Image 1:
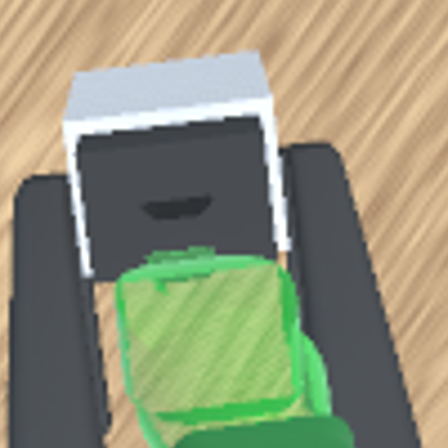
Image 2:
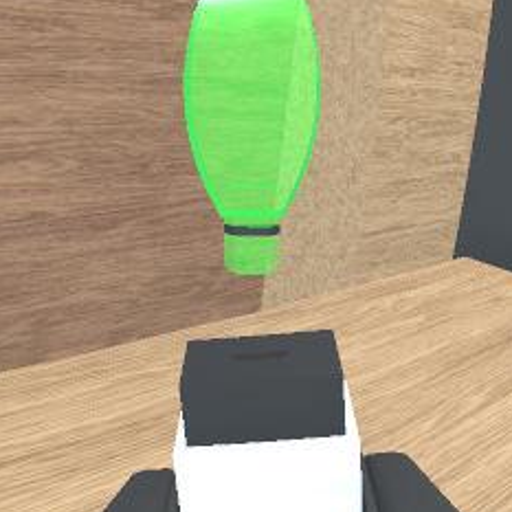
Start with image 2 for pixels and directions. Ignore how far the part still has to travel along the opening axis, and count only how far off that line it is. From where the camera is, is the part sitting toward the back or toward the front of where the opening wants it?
front

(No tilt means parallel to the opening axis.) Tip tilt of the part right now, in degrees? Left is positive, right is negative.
+5.6°

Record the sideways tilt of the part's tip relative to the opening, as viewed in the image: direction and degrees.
Left, 5.6°

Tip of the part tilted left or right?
Left
